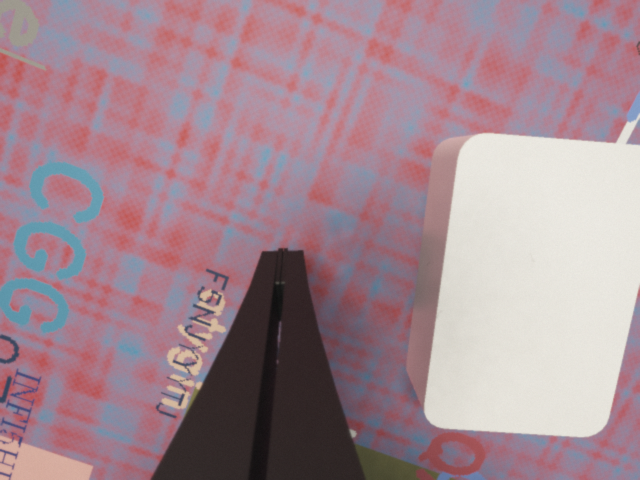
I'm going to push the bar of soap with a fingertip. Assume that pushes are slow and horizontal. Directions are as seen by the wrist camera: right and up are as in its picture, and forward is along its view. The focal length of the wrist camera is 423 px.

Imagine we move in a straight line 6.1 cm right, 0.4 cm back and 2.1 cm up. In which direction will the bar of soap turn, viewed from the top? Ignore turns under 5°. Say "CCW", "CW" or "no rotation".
CW

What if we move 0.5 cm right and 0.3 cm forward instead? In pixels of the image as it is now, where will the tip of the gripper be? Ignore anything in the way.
[303, 266]

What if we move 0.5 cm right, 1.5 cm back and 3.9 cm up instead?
[299, 123]

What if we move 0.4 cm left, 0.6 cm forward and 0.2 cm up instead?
[274, 258]
